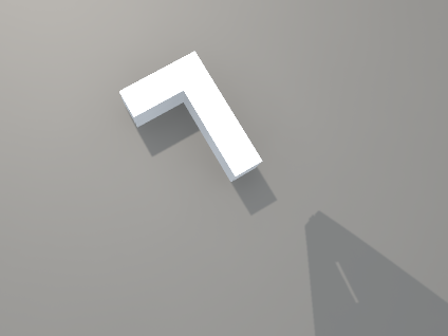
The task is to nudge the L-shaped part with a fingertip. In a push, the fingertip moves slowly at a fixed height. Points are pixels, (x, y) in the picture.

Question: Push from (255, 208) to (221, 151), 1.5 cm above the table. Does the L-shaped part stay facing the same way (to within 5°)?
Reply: Yes.
